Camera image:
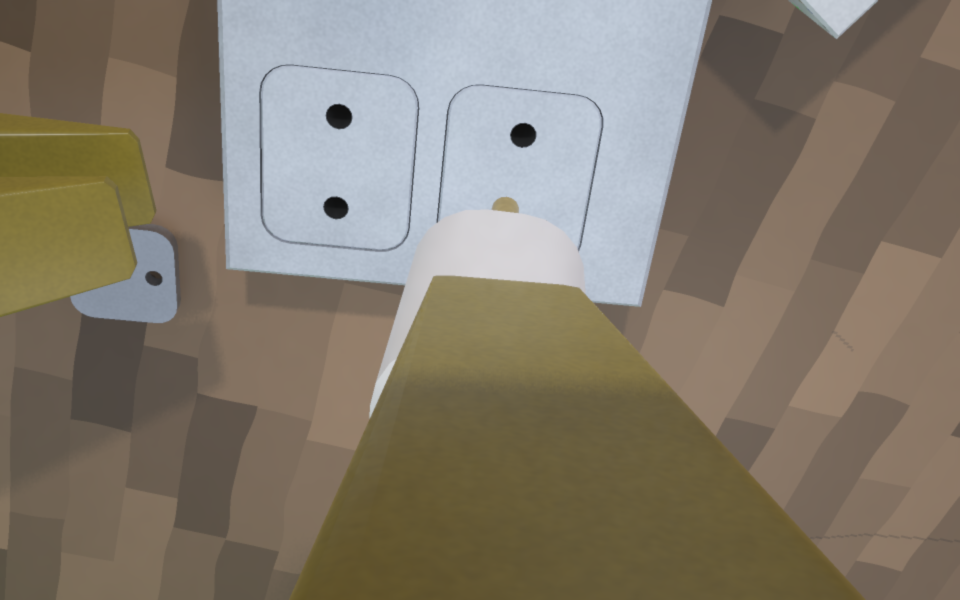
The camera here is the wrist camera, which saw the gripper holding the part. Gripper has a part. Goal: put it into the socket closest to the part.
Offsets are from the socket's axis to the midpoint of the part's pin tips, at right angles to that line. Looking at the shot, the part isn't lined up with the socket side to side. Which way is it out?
Left
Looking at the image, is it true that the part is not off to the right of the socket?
Yes
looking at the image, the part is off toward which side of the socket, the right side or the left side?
the left side
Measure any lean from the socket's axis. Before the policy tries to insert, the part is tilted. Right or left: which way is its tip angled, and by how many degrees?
Right, 4 degrees
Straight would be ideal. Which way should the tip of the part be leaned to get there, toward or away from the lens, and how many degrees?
Toward the lens, 3°
